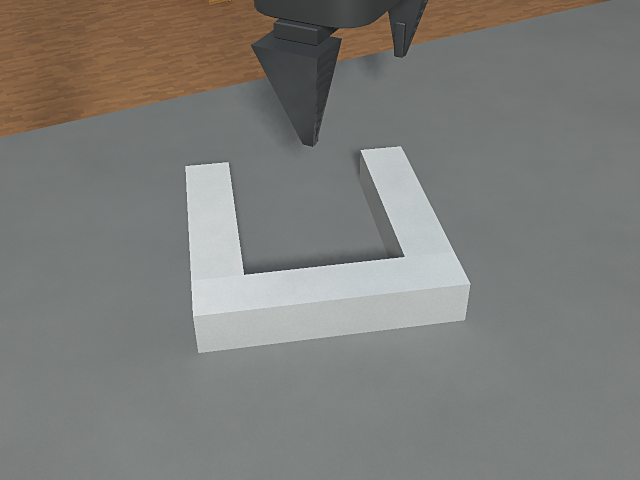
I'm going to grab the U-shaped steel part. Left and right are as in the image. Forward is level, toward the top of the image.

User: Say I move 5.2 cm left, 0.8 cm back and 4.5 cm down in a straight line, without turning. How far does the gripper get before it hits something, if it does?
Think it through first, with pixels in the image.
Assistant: Path of the gripper's tip: [359, 94] to [244, 193]
Height above the table: 4.7 cm to 0.1 cm
After 4.6 cm, a finger hits the U-shaped steel part at [231, 213].
Answer: About 4.6 cm
